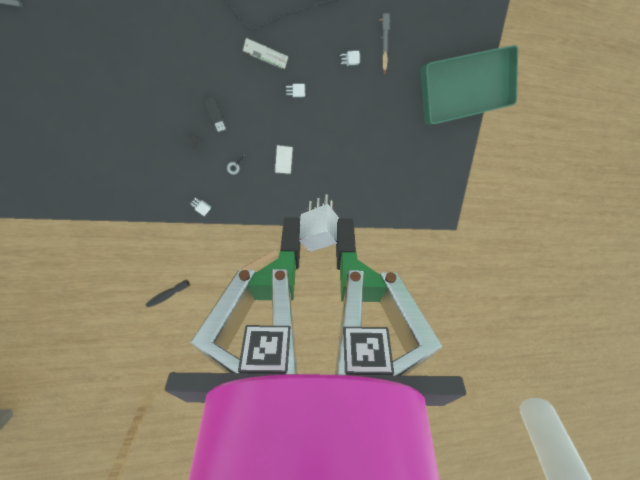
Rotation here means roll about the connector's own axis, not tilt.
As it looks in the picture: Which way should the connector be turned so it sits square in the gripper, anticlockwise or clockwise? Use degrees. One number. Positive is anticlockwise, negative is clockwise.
-32
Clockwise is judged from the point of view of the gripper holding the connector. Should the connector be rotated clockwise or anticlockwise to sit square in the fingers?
Clockwise
